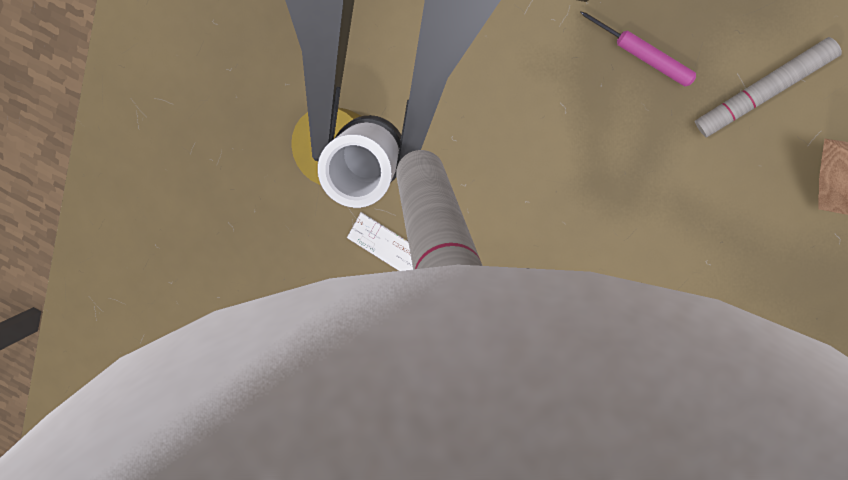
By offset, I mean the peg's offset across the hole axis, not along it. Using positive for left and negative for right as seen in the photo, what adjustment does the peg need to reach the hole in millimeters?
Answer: +19.5 mm
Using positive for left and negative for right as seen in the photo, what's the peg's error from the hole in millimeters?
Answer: -19.5 mm
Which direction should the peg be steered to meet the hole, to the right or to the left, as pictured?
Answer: It should be steered to the left.
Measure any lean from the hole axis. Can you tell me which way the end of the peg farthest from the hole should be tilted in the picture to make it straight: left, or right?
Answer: Left
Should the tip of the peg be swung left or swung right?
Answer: It should be swung right.
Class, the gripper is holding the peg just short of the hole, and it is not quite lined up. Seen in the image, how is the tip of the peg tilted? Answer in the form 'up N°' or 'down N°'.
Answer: up 9°
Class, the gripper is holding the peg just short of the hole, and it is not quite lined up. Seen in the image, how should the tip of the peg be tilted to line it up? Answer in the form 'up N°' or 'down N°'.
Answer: down 9°
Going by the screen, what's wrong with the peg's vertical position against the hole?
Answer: It's high
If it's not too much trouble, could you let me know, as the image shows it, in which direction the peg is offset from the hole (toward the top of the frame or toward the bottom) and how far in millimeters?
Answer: Toward the top of the frame, 0.9 mm
